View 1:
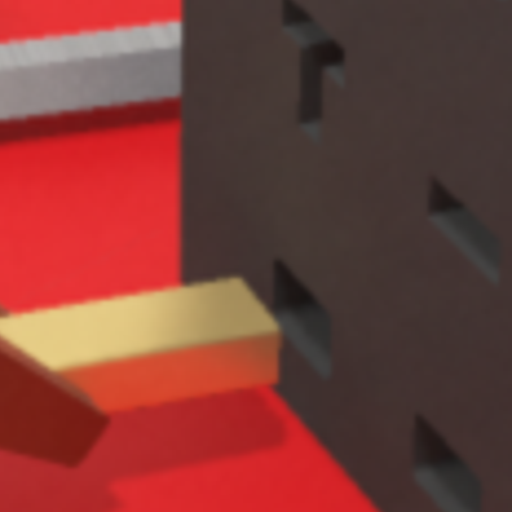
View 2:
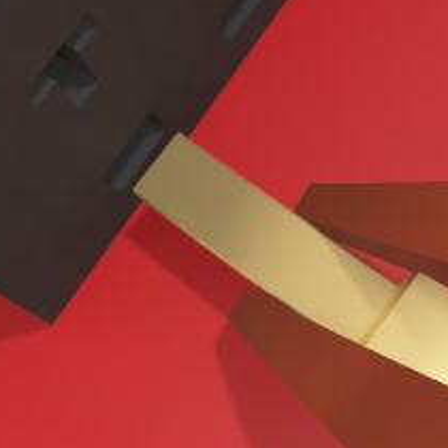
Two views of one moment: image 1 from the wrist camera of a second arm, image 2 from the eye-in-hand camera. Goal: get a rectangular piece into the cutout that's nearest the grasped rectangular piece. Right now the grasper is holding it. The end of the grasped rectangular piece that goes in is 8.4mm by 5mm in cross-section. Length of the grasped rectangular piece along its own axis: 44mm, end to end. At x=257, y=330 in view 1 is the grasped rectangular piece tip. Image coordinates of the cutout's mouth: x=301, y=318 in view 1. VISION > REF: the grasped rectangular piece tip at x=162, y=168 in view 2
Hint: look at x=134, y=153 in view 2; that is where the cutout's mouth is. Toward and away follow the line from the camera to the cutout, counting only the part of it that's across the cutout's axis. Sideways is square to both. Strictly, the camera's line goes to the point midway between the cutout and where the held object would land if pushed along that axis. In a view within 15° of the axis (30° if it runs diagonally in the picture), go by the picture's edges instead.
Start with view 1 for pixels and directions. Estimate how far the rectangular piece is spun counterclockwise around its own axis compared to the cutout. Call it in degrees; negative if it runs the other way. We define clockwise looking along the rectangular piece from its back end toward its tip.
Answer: 3

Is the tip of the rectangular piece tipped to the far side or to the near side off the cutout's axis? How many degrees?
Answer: Near side, 2 degrees

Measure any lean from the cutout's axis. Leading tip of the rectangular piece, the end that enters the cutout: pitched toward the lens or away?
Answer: Toward the lens

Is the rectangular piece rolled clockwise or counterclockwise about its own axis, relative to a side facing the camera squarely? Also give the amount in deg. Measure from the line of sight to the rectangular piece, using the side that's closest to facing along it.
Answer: Clockwise, 32 degrees

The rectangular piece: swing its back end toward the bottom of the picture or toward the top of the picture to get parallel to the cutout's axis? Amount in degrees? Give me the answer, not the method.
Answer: Down, 4 degrees
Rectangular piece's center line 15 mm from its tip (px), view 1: x=69, y=362
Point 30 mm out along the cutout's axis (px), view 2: x=362, y=291
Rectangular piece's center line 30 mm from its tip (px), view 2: x=382, y=324
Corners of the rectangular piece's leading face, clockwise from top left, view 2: x=179, y=131, x=192, y=146, x=147, y=204, x=131, y=191
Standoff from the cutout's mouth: 3.9 mm
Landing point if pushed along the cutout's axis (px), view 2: x=135, y=151
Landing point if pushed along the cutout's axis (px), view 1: x=303, y=318
